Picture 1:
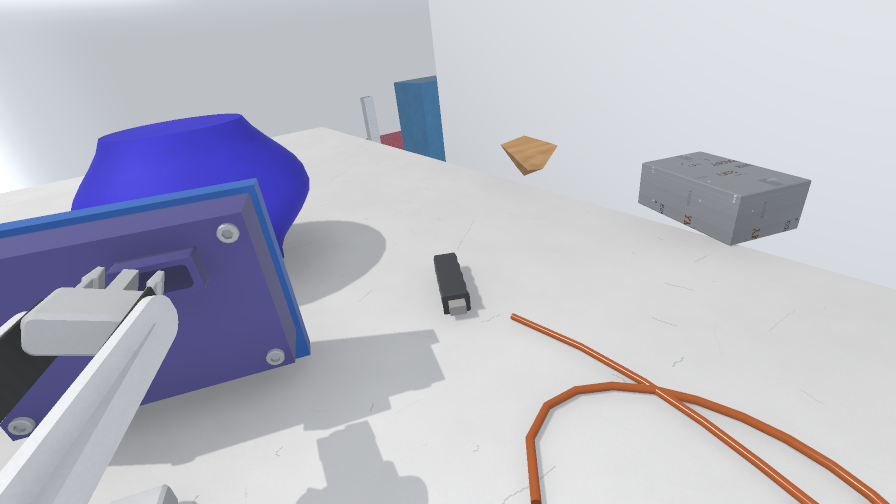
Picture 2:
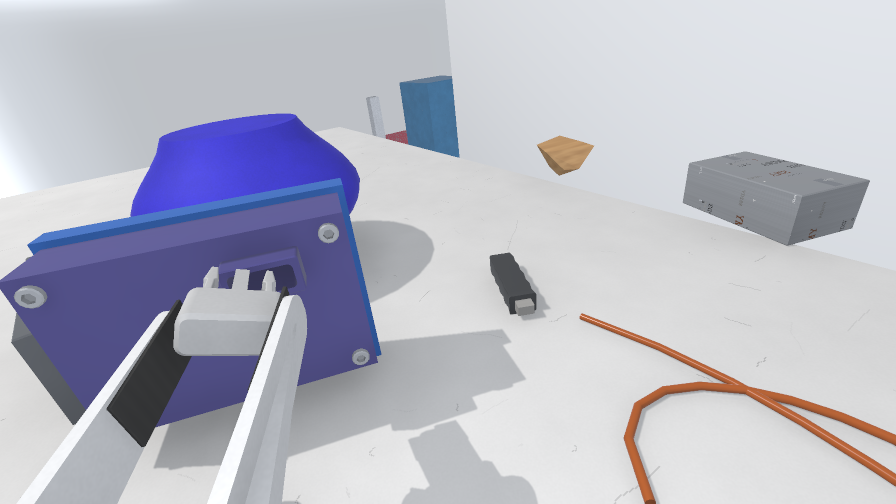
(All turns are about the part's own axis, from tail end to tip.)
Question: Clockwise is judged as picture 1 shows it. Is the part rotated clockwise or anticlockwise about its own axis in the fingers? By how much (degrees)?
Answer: Clockwise, 19.4°
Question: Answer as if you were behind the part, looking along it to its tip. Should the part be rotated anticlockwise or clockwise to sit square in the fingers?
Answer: Anticlockwise
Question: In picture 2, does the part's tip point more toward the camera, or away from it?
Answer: Away
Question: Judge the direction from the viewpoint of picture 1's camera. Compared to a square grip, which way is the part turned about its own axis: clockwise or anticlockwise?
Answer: Clockwise
